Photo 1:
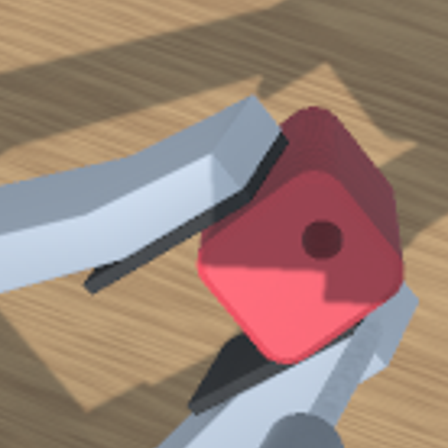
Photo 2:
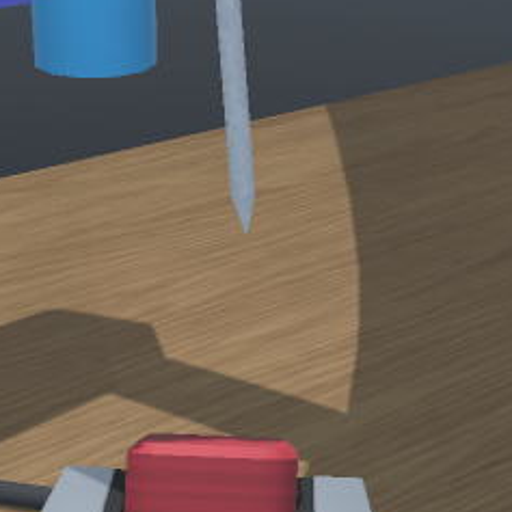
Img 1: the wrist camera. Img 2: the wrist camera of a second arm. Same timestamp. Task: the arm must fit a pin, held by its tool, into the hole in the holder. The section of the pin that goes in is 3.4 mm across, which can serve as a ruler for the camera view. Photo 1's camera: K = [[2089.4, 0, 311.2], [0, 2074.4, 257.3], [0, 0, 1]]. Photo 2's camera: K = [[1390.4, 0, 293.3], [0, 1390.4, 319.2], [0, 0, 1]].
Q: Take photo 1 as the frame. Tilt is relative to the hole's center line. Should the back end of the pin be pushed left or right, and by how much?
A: Right, 14°
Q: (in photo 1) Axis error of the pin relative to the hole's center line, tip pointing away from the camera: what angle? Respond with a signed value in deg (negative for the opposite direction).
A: -1
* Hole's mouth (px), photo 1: (322, 240)
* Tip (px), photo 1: (377, 319)
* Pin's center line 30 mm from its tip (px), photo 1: (321, 419)
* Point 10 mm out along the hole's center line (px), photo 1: (322, 263)
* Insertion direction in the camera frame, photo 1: [0.00, -0.33, 0.95]
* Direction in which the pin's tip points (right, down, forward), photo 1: [0.24, -0.35, 0.91]
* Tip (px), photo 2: (246, 231)
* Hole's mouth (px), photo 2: (203, 437)
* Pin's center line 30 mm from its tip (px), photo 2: (229, 17)
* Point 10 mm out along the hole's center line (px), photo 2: (206, 365)
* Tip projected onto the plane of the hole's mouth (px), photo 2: (236, 436)
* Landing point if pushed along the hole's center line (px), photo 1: (371, 244)
